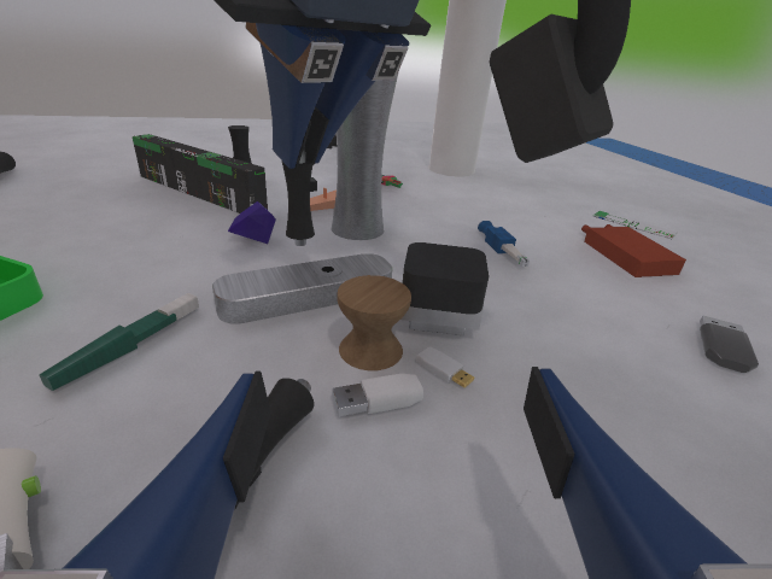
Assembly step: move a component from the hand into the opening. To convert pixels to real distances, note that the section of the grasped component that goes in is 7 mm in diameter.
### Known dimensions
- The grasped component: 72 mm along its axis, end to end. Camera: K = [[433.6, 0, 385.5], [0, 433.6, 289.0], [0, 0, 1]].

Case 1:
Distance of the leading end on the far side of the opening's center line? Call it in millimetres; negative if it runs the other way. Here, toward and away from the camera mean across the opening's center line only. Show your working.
Leading end at (300, 244), opening at (327, 269)
Gap along the axis ≈ 1.8 mm
Pushed straight in, it lands at (300, 246)
Its miss has a component of 22.8 px further from the camera
Scale that way ≈ 0.75 px/mm
Offset = 22.8 / 0.75 = 30.4 mm
So: 30.4
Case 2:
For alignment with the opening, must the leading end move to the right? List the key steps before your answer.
Leading end at (300, 244), opening at (327, 269)
Gap along the axis ≈ 1.8 mm
Pushed straight in, it lands at (300, 246)
Its miss has a component of 26.5 px to the left
Scale that way ≈ 1.7 px/mm
Offset = 26.5 / 1.7 = 15.6 mm
So: yes
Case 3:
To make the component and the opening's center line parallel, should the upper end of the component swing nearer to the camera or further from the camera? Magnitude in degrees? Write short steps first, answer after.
Leading end at (300, 244)
30 mm back along its center line: (298, 197)
If it were straight, that would be at (298, 197)
The difference has a component of 0.0 px nearer to the camera
At about 0.57 px/mm, that's 0.0 / 0.57 = 0.0 mm
Its upper end leans asin(0.0 / 30) = 0° that way
So: 0 degrees
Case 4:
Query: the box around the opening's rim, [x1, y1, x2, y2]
[321, 266, 334, 272]
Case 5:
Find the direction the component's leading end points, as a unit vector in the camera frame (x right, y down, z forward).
[-0.07, 0.86, 0.51]
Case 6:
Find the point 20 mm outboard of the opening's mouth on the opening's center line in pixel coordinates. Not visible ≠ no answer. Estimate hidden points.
(327, 236)
